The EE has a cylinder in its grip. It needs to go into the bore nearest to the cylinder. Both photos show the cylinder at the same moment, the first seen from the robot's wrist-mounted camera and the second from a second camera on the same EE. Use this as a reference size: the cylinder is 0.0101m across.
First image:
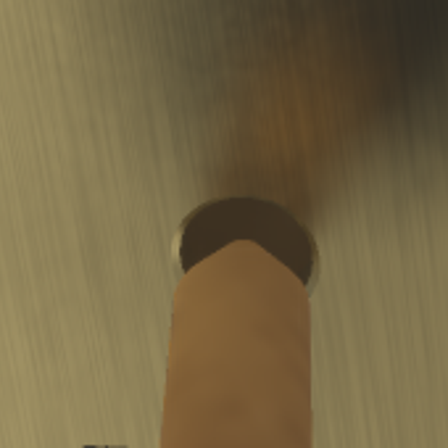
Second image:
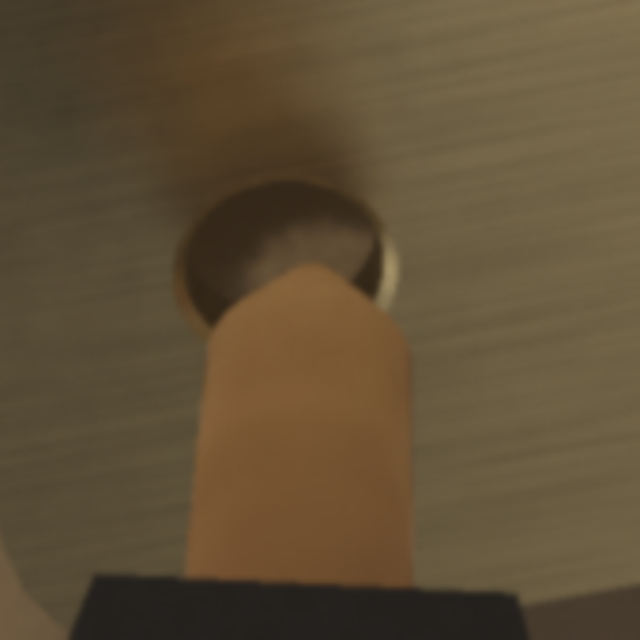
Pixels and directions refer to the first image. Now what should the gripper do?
Tilt the cylinder's tail end 5 deg to the left and 6 deg toward the viewer, pivoting on its tip. Move the cylinder 1.3 mm away from the viewer. Then slide it straight in.
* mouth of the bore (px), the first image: (245, 260)
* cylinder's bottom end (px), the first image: (243, 255)
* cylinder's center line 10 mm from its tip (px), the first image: (240, 344)
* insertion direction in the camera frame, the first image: [0.16, -0.31, 0.94]
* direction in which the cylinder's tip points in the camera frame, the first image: [0.08, -0.42, 0.90]
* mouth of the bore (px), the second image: (285, 274)
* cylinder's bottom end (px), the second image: (312, 287)
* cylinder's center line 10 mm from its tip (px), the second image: (306, 421)
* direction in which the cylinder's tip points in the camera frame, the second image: [0.08, -0.42, 0.90]
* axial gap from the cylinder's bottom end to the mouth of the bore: 1.3 mm
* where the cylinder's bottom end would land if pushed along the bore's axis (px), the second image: (310, 272)
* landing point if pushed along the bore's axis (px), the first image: (245, 246)

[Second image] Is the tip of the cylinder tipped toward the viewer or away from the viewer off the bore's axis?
toward
